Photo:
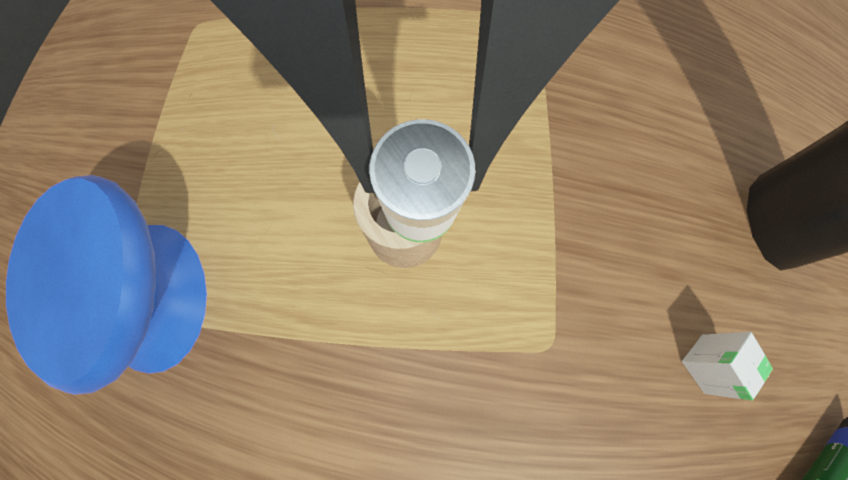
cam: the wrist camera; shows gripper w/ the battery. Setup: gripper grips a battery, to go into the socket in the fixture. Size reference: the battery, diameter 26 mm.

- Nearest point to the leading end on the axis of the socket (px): (398, 187)
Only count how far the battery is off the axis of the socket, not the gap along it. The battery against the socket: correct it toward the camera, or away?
away
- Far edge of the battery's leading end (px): (417, 173)
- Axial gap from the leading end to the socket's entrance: 16 mm
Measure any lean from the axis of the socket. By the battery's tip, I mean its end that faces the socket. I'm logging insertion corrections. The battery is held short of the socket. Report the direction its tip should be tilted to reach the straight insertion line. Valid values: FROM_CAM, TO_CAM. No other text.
TO_CAM
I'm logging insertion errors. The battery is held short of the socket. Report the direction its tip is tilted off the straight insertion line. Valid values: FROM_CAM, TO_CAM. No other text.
FROM_CAM
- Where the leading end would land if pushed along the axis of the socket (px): (420, 219)
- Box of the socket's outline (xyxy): [368, 171, 432, 233]
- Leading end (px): (420, 207)
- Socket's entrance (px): (400, 201)
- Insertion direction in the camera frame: [-0.01, 0.23, 0.97]
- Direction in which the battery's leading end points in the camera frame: [-0.02, 0.11, 0.99]
